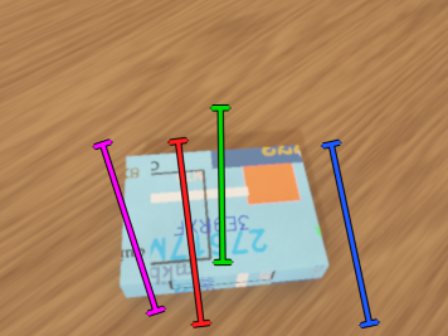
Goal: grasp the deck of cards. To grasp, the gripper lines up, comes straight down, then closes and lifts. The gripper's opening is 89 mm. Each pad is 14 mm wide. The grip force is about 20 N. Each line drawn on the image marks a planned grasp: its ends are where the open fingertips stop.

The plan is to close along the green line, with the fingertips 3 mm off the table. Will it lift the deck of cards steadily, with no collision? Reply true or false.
false
